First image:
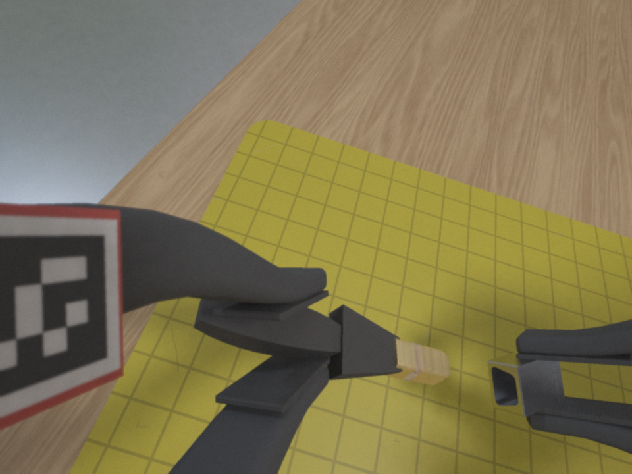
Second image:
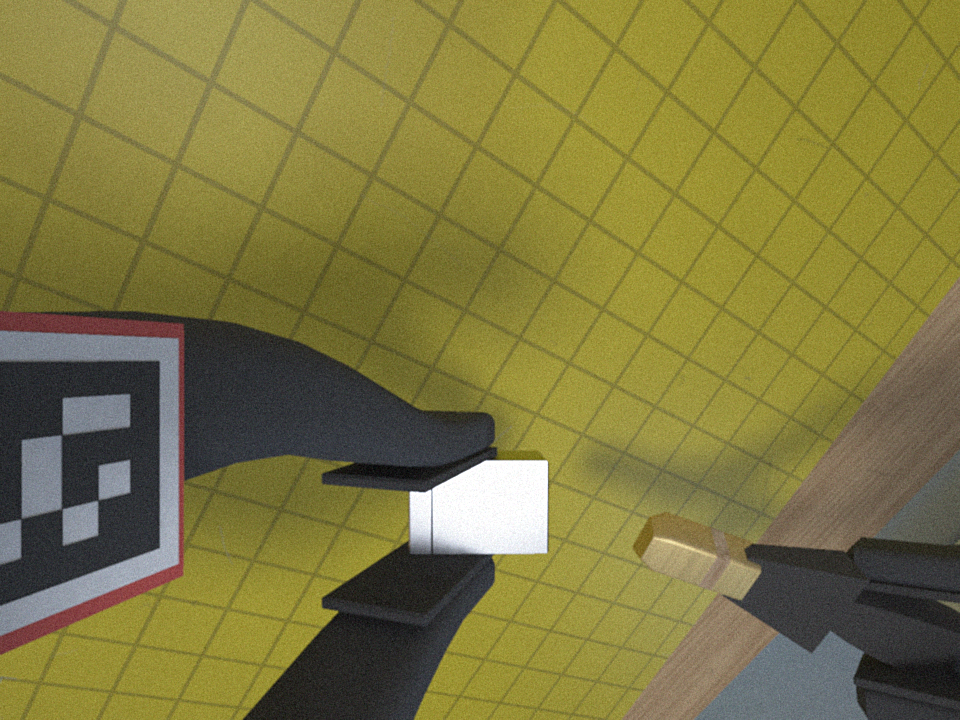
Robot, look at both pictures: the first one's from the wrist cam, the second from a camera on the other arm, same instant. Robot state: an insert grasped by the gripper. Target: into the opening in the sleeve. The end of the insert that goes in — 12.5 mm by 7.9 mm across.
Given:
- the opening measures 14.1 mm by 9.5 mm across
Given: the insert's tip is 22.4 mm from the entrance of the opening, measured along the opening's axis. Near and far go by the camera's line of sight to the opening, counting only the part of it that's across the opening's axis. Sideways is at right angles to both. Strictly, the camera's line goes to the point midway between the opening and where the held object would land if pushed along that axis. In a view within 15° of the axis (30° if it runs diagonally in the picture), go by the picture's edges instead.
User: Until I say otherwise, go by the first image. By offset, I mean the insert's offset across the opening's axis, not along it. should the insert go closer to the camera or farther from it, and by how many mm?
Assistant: closer to the camera, 2.3 mm

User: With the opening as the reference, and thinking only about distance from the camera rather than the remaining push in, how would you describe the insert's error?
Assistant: Further from the camera than the target

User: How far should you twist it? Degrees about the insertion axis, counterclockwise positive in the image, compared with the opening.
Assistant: -21

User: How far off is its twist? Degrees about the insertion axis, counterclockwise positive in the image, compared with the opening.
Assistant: +21

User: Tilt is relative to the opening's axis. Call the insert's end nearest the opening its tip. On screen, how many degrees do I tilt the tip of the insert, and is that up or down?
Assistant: 20°, up

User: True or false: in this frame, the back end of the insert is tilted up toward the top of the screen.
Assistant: True
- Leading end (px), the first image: [443, 367]
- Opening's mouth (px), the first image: [504, 387]
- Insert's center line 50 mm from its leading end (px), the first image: [321, 338]
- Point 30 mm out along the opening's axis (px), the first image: [448, 408]
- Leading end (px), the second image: [644, 539]
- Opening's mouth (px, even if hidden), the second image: [544, 498]
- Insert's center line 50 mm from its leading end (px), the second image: [847, 608]
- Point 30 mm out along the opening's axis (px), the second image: [692, 498]
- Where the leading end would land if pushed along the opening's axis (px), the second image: [539, 540]
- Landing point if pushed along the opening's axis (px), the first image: [484, 355]
